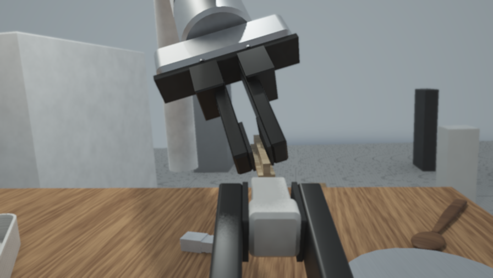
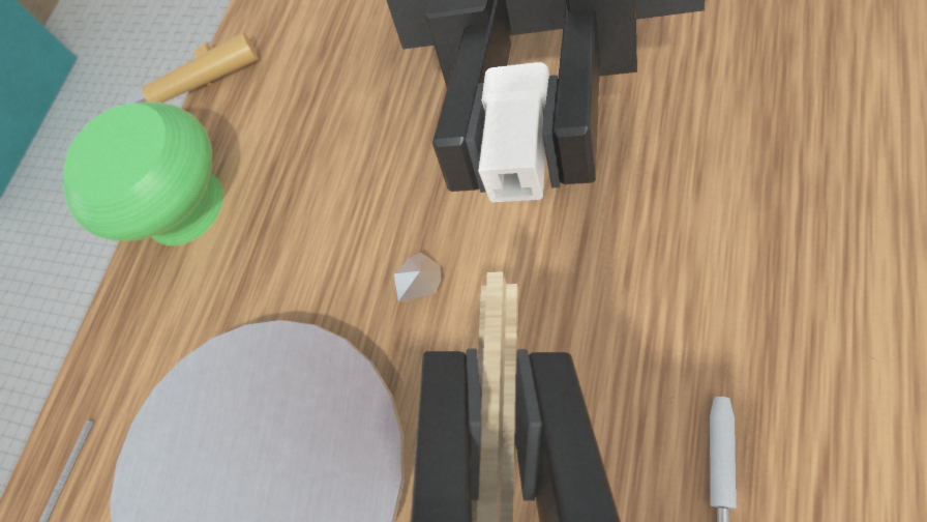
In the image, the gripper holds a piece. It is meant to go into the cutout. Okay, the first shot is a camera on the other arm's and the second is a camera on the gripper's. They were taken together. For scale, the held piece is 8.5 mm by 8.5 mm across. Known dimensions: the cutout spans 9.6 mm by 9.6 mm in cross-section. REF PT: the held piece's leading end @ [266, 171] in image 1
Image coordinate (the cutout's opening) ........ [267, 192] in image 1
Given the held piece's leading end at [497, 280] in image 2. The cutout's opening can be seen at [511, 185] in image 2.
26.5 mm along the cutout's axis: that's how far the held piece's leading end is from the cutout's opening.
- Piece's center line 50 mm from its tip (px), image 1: [257, 144]
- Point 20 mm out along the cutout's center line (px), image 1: [265, 174]
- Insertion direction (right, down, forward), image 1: [0.00, 0.28, -0.96]
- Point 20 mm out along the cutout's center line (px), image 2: [504, 253]
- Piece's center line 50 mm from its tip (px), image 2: [490, 507]
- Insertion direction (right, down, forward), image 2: [0.12, -0.86, 0.50]
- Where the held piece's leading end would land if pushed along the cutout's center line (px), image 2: [506, 188]
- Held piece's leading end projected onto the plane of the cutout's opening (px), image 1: [270, 194]

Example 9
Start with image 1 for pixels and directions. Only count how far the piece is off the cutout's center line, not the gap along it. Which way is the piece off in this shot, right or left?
It's off to the right.

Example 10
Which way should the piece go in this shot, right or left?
It should go left.

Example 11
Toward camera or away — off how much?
1.3 mm away from the camera.

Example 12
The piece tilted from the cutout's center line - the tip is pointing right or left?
Right

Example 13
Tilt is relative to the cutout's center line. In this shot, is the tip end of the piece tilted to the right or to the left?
It's tilted to the right.

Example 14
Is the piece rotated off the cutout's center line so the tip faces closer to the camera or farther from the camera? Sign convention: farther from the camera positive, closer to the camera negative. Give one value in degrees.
-1
